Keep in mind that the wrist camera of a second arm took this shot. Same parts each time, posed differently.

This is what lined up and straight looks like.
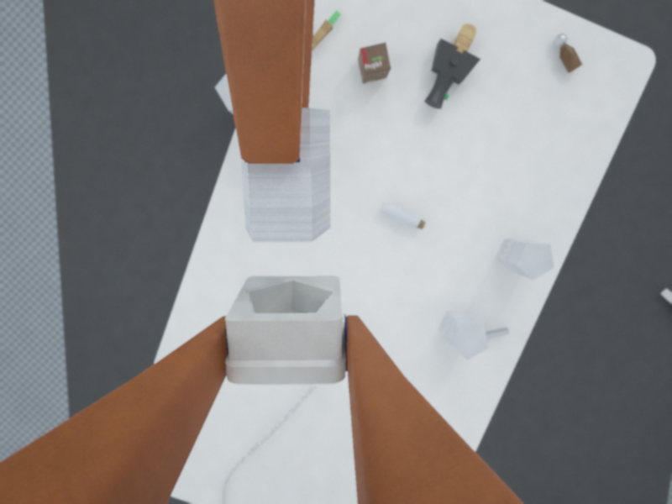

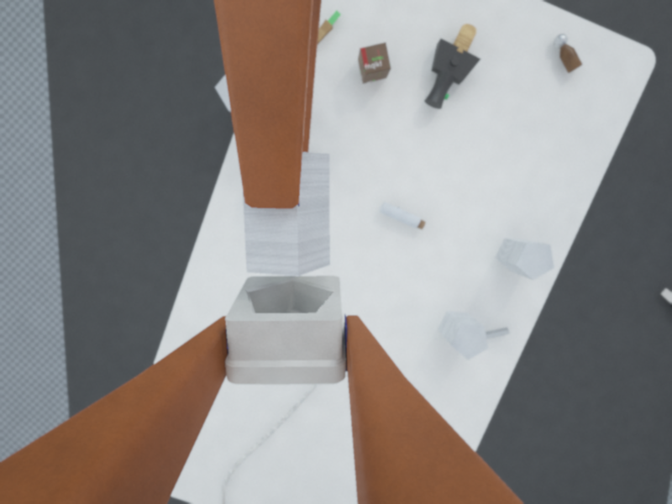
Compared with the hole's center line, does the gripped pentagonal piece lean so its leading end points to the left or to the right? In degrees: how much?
left, 1 degree

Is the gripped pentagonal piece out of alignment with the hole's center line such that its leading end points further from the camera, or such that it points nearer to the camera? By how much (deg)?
nearer, 6 degrees

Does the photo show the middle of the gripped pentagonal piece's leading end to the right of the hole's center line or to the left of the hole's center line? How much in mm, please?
left, 0.6 mm

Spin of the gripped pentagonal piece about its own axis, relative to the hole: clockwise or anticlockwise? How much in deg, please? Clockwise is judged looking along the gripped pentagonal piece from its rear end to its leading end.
clockwise, 15 degrees

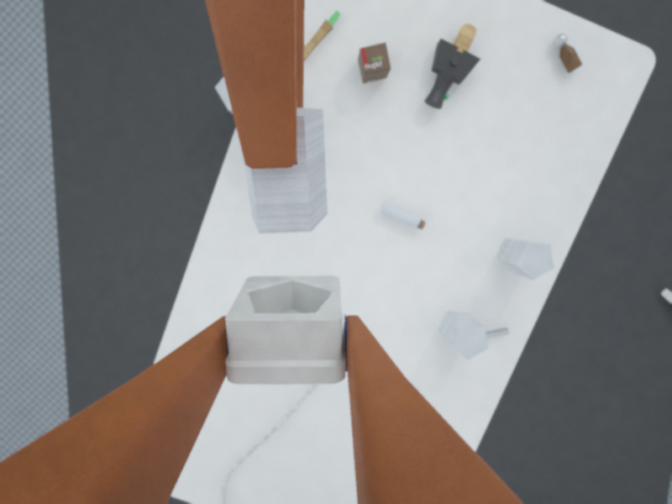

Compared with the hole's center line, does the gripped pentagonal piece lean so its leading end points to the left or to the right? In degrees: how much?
right, 3 degrees

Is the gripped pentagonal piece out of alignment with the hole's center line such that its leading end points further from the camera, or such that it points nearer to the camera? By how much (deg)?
further, 8 degrees

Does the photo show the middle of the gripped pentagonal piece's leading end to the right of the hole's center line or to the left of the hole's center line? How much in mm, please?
right, 1.0 mm

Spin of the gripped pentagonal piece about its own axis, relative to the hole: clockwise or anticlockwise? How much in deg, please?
0 degrees

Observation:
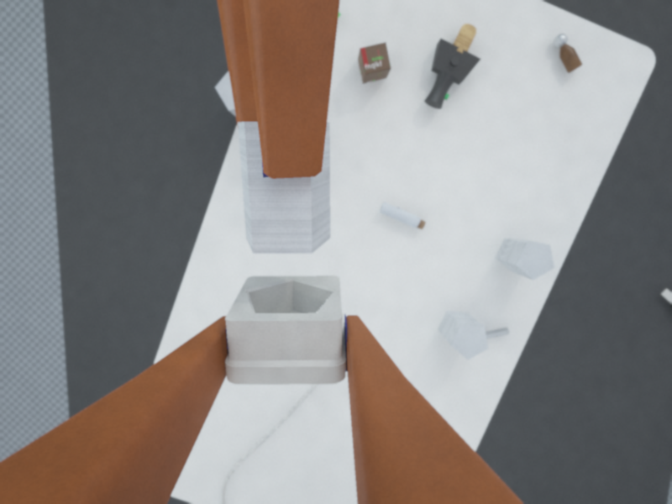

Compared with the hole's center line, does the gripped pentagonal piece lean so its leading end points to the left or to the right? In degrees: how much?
0 degrees

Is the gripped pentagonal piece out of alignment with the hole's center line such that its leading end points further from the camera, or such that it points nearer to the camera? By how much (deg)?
0 degrees

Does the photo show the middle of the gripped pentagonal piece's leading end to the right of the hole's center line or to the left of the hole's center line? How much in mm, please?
left, 0.1 mm

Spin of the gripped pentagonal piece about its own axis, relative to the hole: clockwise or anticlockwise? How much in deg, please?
0 degrees

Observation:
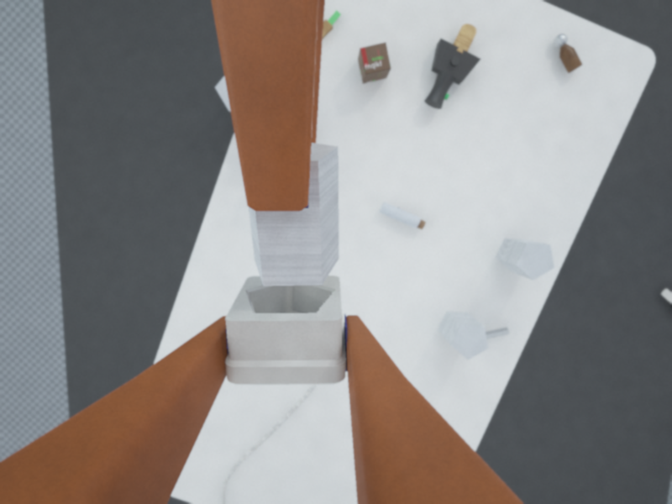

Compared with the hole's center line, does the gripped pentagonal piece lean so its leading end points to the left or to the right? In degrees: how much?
right, 2 degrees

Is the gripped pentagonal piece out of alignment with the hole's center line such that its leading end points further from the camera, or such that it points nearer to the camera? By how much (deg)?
further, 9 degrees

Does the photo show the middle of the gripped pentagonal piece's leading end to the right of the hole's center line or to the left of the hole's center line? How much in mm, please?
right, 3.0 mm

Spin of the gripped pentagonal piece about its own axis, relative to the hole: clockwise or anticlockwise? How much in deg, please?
0 degrees

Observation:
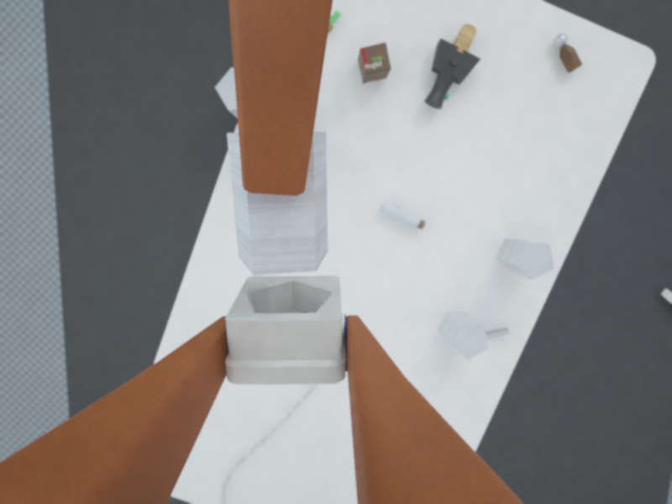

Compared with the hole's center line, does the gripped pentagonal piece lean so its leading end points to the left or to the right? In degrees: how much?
right, 1 degree

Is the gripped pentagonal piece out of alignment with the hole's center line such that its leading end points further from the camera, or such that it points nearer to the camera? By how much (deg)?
further, 1 degree

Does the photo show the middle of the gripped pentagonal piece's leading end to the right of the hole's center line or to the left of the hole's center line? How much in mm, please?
left, 1.3 mm

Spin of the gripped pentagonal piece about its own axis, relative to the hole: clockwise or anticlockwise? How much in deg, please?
anticlockwise, 8 degrees

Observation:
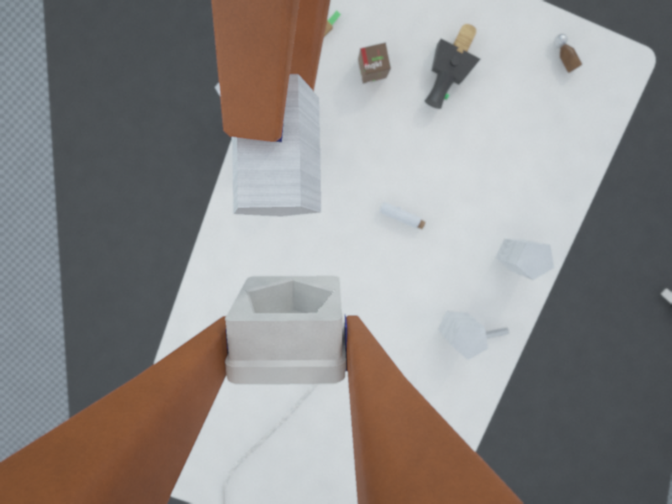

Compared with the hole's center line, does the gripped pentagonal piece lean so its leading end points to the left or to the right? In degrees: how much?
left, 1 degree

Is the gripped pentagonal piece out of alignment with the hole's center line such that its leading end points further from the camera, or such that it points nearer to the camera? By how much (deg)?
nearer, 19 degrees

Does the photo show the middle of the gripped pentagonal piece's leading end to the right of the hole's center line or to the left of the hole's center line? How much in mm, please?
left, 3.8 mm

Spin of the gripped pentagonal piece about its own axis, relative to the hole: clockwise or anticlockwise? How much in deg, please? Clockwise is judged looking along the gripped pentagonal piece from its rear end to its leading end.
0 degrees

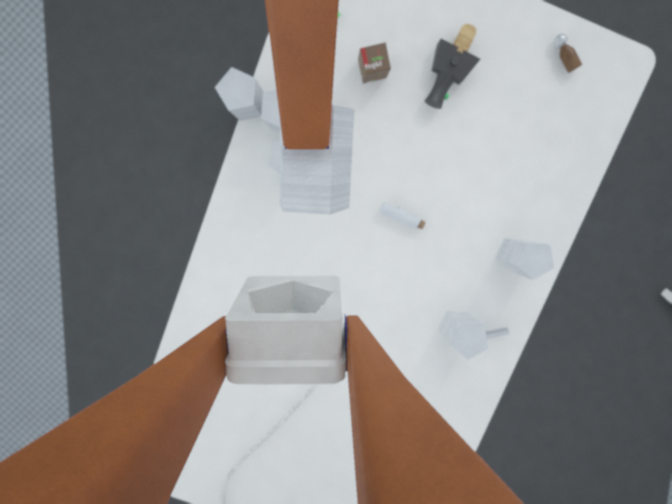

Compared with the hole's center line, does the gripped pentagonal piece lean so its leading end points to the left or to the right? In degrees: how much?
left, 2 degrees

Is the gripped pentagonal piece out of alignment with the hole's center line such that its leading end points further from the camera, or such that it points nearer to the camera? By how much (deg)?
nearer, 1 degree

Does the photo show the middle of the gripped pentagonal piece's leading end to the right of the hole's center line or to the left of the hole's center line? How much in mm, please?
right, 10.8 mm

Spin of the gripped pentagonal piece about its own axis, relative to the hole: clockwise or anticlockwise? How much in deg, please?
clockwise, 8 degrees
